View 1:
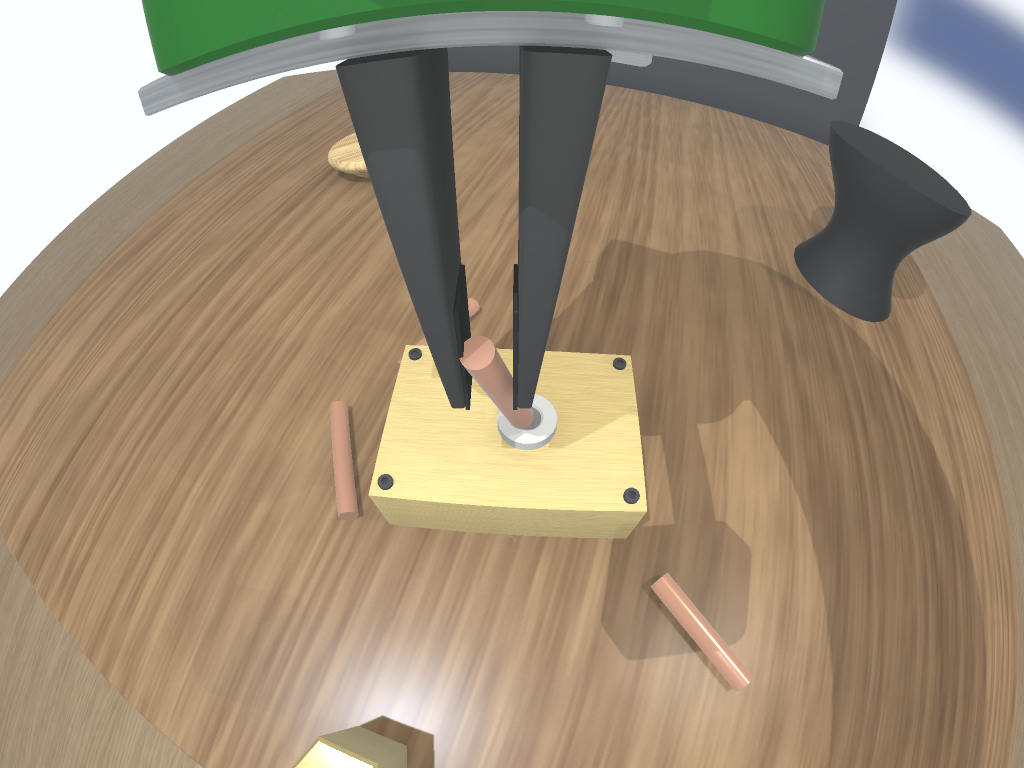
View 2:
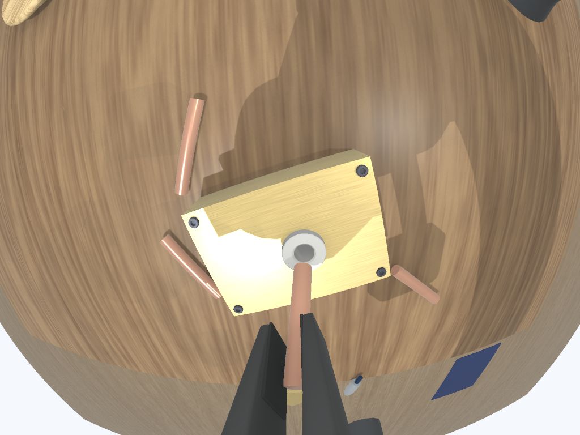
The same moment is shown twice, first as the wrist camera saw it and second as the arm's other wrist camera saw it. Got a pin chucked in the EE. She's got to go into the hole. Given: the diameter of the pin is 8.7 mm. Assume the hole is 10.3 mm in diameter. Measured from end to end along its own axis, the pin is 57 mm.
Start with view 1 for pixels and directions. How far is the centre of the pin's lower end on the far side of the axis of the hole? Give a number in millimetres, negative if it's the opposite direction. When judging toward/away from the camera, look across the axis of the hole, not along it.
-3.9
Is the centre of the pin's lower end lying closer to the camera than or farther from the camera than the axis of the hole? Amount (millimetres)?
closer, 3.9 mm
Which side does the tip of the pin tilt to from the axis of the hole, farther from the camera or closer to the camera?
farther
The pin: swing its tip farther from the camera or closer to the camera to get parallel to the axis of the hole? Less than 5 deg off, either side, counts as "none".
closer
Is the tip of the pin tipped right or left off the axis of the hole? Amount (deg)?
right, 11 deg
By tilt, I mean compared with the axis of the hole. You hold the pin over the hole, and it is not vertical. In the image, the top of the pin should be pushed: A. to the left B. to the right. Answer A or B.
B
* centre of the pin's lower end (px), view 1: [521, 416]
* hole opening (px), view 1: [527, 416]
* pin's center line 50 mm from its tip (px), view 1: [484, 363]
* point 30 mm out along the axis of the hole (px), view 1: [530, 364]
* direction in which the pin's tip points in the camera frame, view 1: [0.20, 0.33, 0.92]
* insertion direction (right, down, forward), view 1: [0.00, 0.60, 0.80]
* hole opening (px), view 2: [304, 254]
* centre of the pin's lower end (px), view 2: [302, 267]
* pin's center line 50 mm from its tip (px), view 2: [295, 370]
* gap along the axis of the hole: 5.8 mm
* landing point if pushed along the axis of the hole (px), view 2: [302, 261]
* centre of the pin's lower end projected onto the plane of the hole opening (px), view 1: [520, 425]
